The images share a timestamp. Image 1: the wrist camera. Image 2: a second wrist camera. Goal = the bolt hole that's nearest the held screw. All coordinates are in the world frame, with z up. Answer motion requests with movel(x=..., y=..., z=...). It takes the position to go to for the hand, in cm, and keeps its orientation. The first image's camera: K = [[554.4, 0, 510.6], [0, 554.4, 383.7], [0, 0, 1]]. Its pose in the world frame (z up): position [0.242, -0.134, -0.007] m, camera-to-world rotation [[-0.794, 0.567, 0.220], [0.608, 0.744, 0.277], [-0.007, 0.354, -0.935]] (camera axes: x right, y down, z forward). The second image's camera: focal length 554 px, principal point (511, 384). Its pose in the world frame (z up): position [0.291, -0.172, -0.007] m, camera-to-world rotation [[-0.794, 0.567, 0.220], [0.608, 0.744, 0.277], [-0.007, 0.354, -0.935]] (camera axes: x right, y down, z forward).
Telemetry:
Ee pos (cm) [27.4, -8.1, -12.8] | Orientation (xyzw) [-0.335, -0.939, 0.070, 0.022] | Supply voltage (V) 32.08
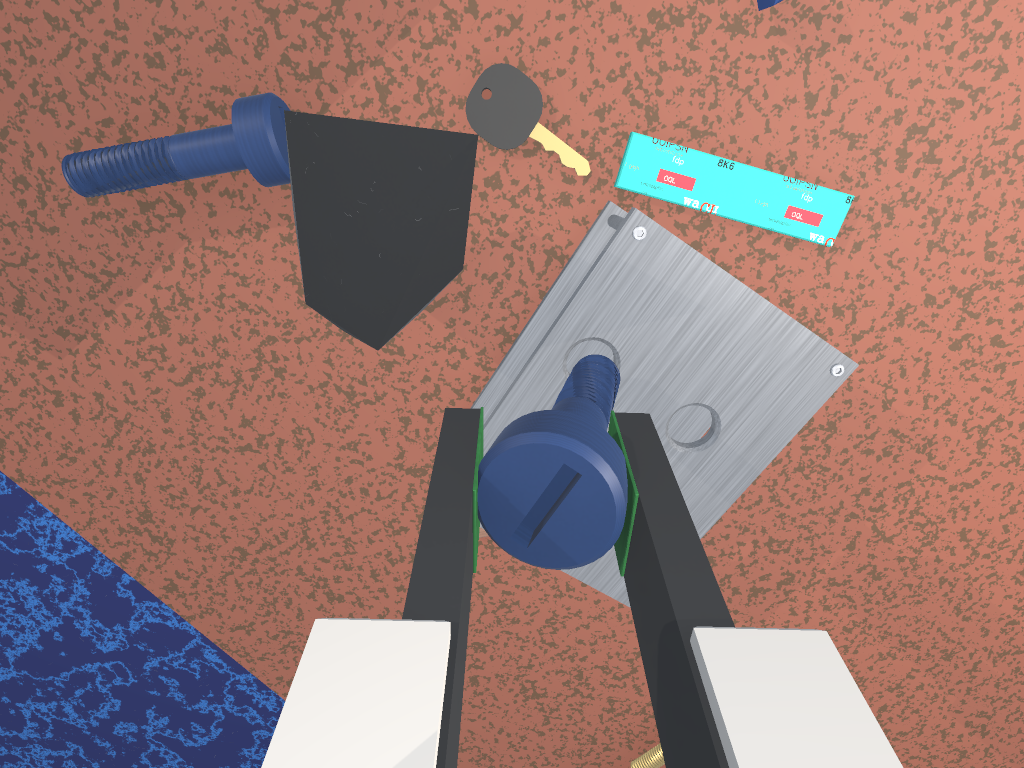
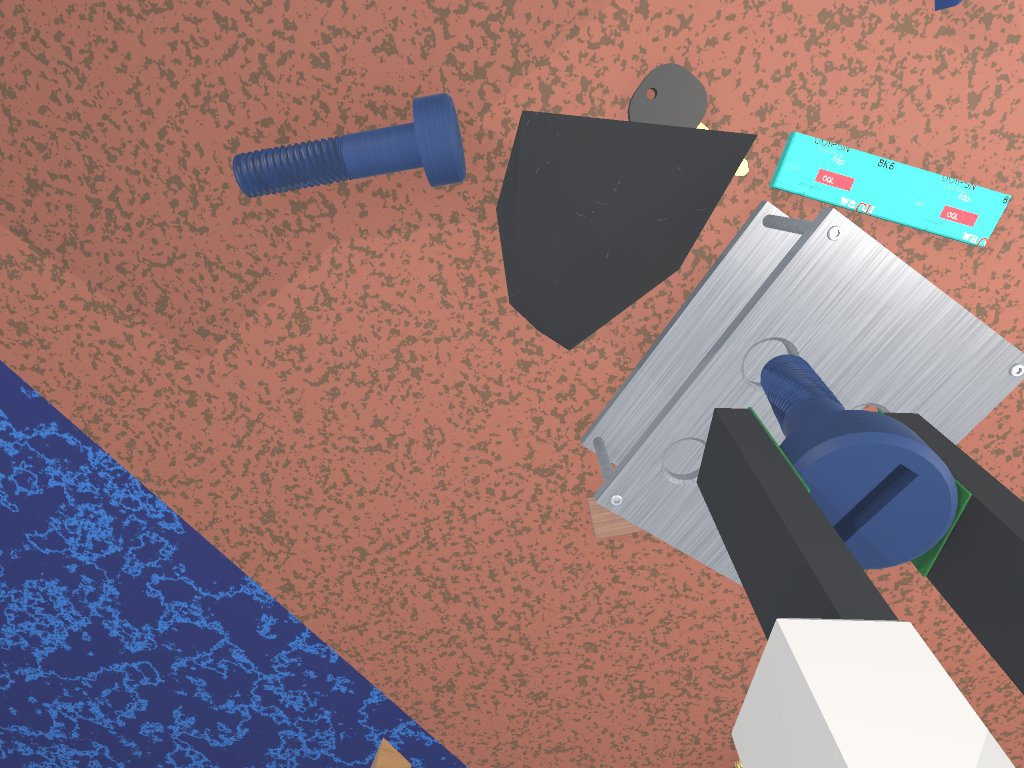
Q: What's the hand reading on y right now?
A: -8.1

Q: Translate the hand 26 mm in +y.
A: movel(x=27.4, y=-5.5, z=-12.8)

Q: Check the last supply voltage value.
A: 32.08 V
